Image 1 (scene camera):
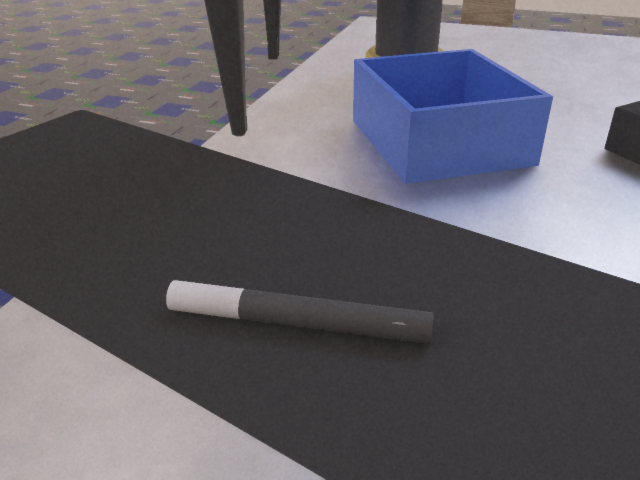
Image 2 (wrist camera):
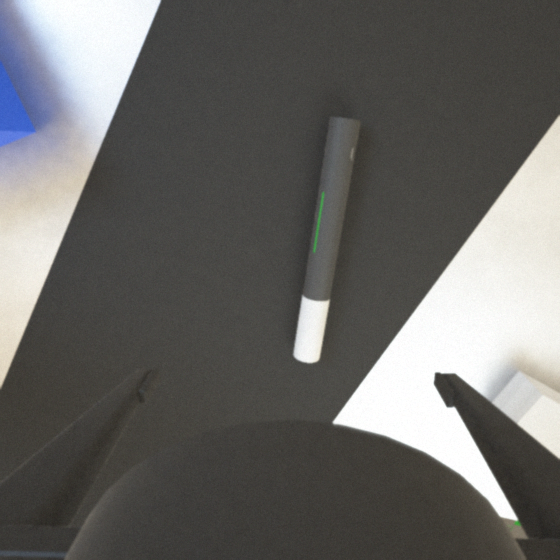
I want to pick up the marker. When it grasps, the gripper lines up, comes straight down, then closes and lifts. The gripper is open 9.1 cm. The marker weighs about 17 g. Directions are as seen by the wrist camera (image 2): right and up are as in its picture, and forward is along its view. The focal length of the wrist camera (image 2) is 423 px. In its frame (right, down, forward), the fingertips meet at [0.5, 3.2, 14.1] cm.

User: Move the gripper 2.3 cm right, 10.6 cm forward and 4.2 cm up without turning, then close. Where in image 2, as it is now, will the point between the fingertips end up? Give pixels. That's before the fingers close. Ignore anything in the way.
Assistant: [328, 262]

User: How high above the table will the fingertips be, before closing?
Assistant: 0.7 cm

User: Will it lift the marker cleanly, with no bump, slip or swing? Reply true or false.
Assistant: true
